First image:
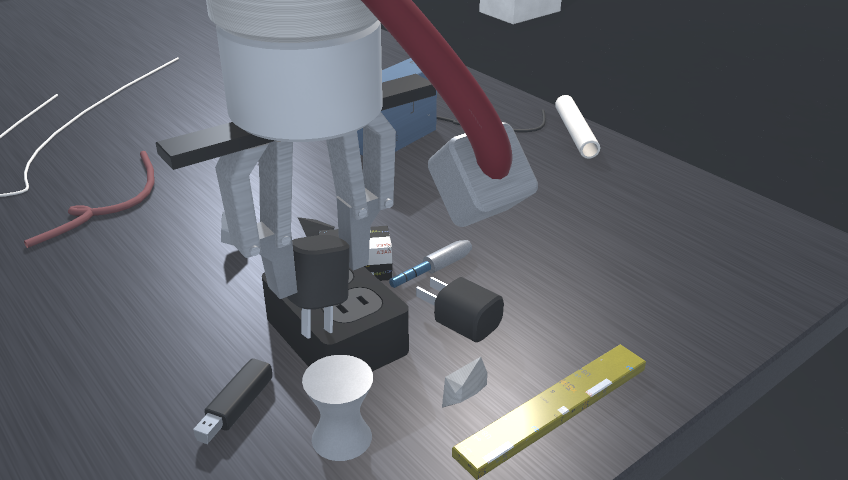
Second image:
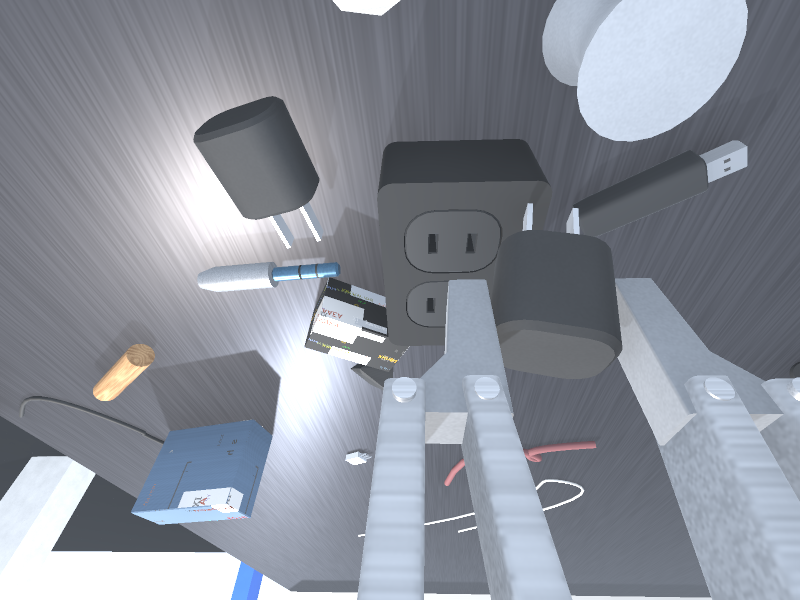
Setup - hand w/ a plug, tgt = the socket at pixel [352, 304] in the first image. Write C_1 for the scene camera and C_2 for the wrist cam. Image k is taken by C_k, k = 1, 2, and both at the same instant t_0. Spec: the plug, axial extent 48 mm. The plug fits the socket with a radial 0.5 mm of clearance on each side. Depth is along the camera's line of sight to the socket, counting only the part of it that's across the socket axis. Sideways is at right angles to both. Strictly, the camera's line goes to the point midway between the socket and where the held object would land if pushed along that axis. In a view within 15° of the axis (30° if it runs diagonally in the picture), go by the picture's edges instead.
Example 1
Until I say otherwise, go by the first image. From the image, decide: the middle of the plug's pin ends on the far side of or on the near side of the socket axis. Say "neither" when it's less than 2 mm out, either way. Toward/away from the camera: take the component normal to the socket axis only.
Near side

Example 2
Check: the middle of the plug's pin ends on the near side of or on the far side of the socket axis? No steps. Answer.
Near side

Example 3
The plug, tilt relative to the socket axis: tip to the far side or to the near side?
Near side

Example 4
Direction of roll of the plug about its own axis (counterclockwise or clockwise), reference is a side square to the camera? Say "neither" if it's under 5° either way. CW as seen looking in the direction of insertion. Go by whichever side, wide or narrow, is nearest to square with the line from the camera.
Counterclockwise
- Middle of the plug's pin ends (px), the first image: x=317, y=333
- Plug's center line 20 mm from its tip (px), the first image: x=317, y=296
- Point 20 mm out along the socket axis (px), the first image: x=350, y=274
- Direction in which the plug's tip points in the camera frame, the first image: [-0.06, 0.95, 0.30]
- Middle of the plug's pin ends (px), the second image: x=549, y=212
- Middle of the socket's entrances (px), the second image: x=452, y=243
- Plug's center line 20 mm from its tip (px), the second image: x=549, y=263
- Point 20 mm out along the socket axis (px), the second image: x=457, y=284
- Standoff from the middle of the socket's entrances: 2.0 mm
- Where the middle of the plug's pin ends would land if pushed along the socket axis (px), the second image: x=548, y=209
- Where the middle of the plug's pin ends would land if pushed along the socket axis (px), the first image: x=317, y=337
